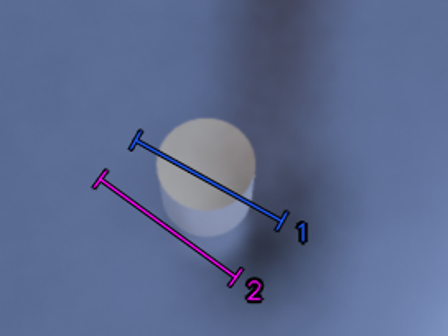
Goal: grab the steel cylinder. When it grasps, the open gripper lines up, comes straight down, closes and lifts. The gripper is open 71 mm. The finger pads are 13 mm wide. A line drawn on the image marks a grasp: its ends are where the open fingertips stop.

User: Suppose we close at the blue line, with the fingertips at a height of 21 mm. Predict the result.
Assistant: It's held firmly, and lifts cleanly.
